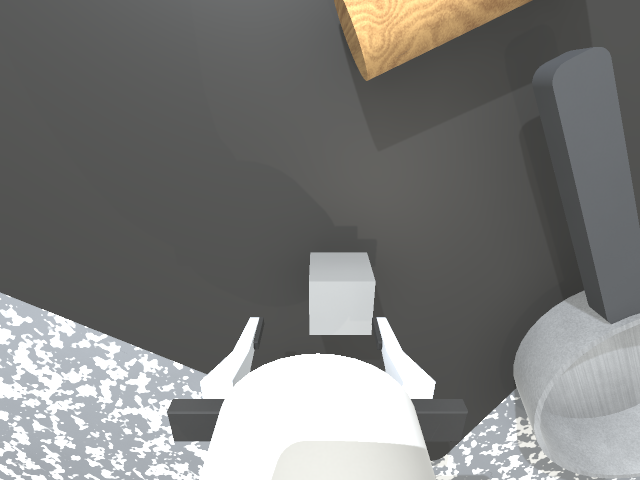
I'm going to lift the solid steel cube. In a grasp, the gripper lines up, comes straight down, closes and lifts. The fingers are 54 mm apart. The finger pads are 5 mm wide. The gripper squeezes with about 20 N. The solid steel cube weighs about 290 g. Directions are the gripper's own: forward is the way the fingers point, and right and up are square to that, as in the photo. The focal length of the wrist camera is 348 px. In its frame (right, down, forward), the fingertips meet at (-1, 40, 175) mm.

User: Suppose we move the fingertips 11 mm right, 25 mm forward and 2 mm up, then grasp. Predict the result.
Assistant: It's held firmly, and lifts cleanly.

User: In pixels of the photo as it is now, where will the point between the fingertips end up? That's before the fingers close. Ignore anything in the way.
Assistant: (337, 289)
